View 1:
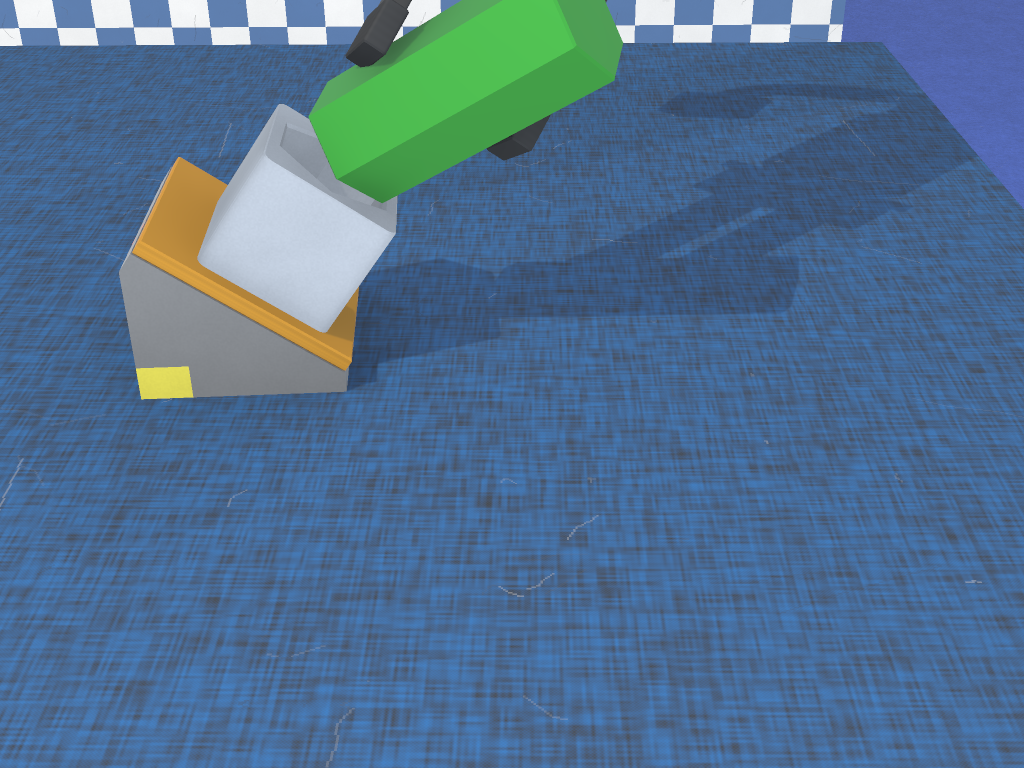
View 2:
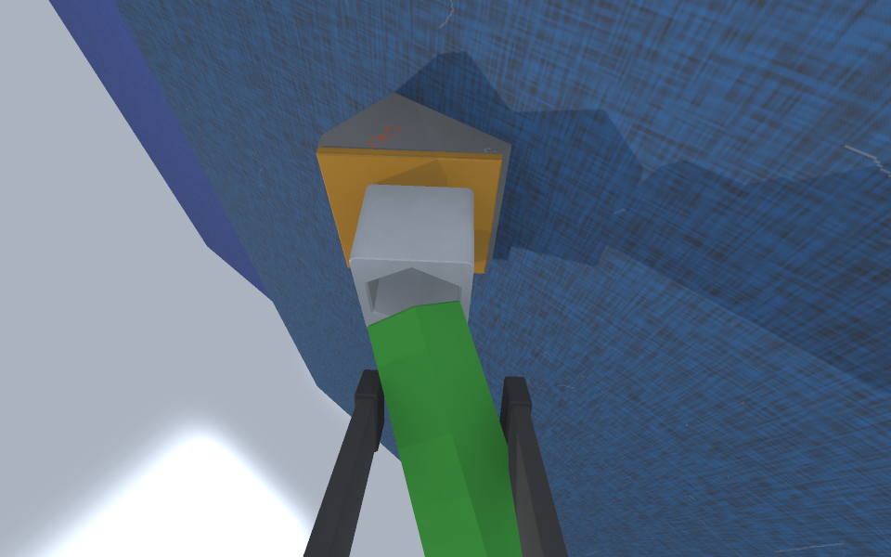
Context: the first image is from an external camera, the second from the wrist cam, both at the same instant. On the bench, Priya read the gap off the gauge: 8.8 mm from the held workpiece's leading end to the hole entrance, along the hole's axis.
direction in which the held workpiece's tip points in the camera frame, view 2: [-0.29, -0.91, 0.29]
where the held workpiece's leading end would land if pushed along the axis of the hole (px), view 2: [415, 299]
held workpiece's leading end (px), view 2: [414, 318]
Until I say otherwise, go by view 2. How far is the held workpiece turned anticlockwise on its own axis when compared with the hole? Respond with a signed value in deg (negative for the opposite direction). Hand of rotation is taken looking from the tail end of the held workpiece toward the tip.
-0.6
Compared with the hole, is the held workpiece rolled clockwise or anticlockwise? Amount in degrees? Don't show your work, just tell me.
clockwise, 0.6 degrees
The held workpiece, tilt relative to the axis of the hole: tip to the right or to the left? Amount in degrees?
left, 21.3 degrees
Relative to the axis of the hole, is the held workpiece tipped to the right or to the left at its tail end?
right
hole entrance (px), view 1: [335, 166]
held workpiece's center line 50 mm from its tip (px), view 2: [452, 452]
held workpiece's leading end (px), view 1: [353, 143]
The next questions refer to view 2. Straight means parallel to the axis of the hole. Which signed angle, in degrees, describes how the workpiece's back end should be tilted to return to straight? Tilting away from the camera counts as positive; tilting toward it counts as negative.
-17.6°
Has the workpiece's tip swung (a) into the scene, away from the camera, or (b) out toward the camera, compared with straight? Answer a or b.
b
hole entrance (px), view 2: [414, 300]
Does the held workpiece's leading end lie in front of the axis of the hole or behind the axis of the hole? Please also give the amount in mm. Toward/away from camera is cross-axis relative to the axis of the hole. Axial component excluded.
in front, 0.8 mm
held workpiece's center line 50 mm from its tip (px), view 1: [482, 70]
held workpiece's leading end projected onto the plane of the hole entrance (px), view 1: [338, 166]
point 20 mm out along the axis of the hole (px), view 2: [409, 345]
